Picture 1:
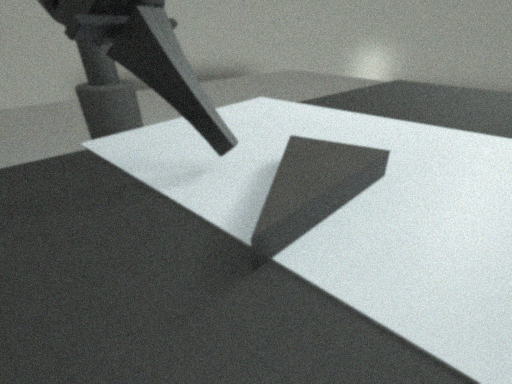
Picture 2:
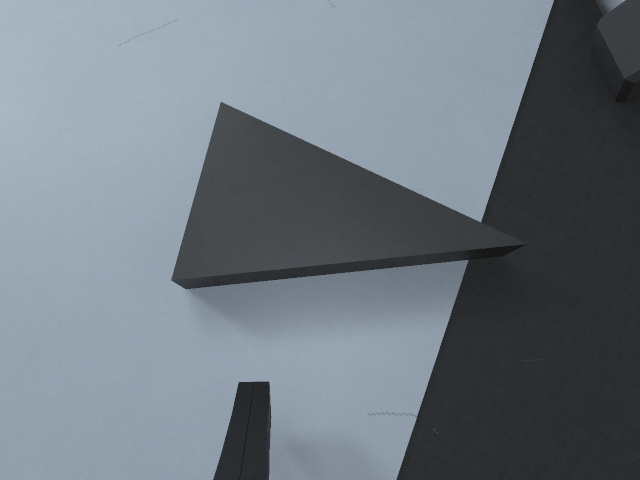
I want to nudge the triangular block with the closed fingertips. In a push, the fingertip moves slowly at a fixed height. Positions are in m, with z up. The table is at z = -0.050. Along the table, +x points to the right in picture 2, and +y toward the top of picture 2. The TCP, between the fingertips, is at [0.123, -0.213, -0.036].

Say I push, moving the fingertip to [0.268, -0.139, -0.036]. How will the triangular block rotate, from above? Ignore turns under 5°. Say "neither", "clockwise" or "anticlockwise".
neither

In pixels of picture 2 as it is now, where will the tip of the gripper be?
[619, 202]

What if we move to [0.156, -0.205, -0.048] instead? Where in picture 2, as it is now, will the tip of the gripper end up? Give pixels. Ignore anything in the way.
[347, 372]
